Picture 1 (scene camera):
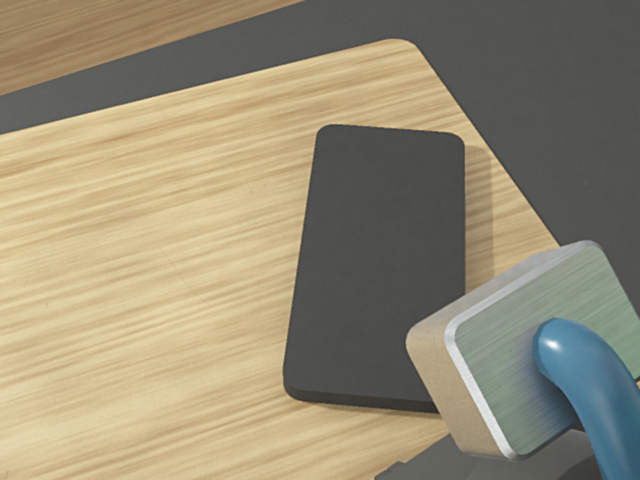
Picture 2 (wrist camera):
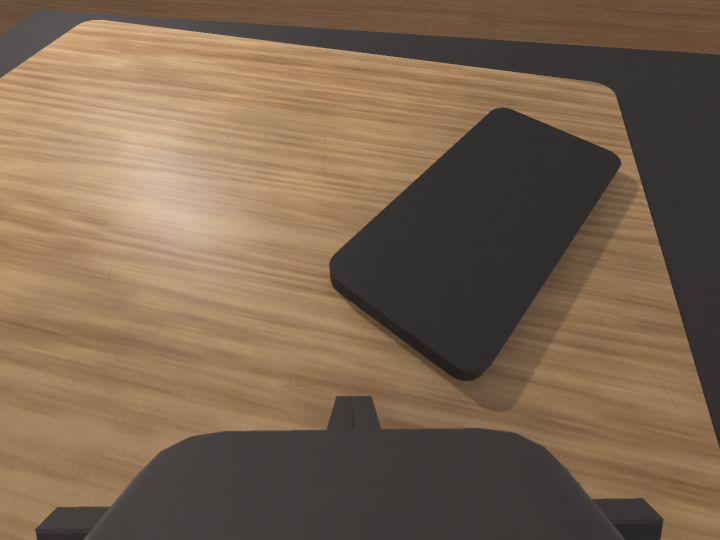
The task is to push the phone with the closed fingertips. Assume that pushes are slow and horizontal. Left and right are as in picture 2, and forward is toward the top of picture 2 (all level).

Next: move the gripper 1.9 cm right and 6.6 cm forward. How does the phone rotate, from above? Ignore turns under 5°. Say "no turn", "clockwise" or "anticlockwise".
clockwise

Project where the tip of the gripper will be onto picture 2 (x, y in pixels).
(400, 249)

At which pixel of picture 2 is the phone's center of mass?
(488, 212)
